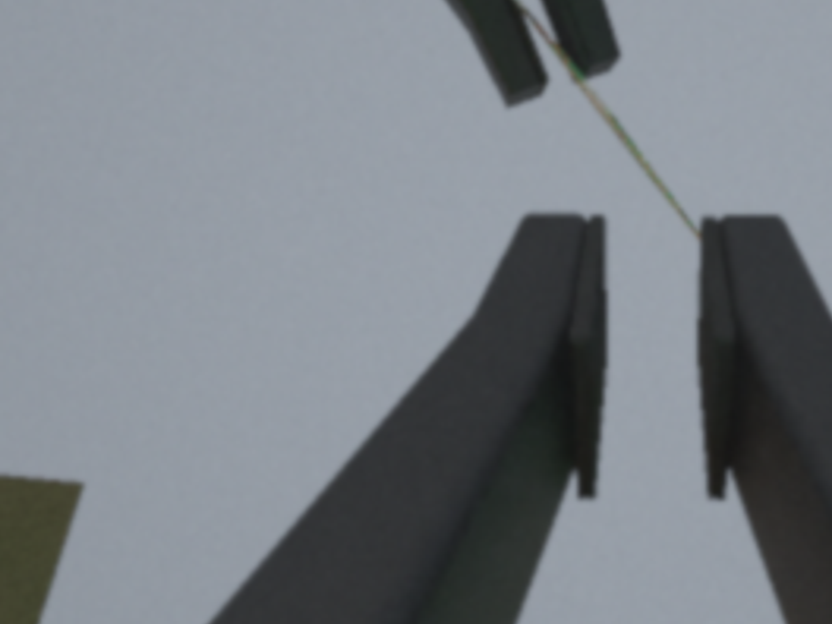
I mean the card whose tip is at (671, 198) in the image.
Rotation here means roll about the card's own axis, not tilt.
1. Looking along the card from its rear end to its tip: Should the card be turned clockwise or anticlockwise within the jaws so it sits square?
anticlockwise
